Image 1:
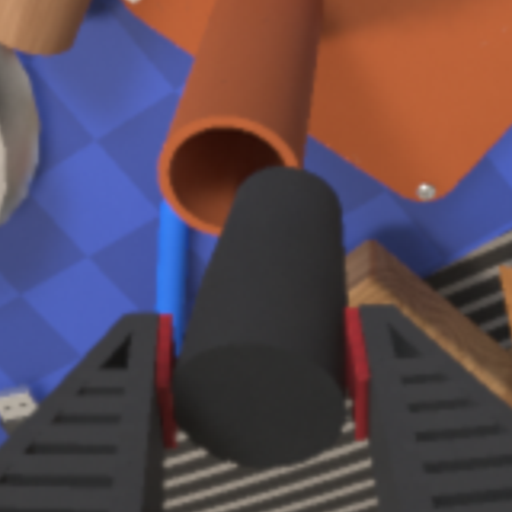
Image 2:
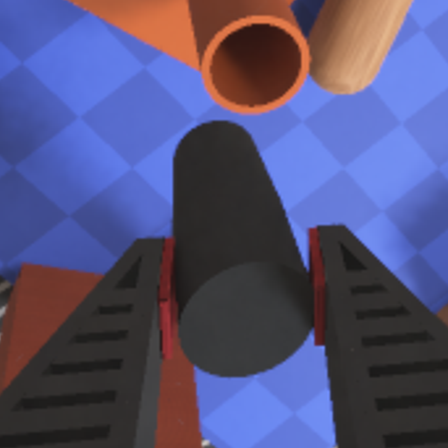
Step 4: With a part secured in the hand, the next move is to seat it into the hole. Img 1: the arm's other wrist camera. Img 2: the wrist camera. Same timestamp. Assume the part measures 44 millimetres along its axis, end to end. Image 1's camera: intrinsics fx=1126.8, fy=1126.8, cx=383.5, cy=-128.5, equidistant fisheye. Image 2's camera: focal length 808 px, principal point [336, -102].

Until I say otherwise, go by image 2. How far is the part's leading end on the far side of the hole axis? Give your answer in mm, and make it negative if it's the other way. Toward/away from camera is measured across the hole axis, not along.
5.2
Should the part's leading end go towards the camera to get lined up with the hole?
yes
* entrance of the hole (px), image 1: [228, 179]
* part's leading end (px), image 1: [287, 212]
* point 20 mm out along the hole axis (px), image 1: [213, 244]
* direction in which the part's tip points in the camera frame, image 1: [0.01, -0.28, 0.96]
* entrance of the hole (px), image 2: [256, 65]
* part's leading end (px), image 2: [214, 156]
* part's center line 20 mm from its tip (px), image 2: [228, 219]
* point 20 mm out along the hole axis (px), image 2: [271, 111]
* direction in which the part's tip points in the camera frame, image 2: [-0.26, -0.28, 0.92]
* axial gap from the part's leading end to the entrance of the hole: 21.6 mm
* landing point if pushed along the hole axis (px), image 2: [204, 101]
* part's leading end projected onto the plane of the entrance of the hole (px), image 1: [297, 143]
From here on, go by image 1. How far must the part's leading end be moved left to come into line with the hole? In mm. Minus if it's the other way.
10.4
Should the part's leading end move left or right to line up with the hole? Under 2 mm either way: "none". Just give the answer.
left
